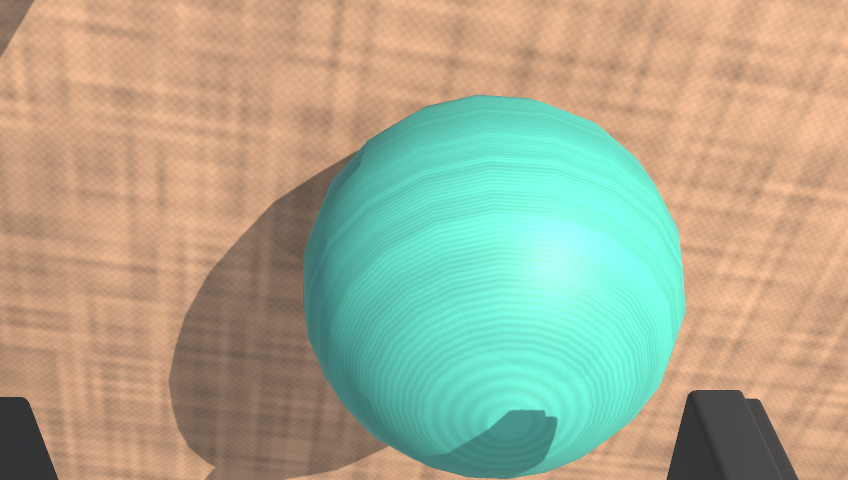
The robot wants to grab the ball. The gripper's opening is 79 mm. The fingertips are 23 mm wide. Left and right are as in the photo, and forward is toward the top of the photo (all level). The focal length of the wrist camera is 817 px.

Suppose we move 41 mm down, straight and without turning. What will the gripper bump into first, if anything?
The ball
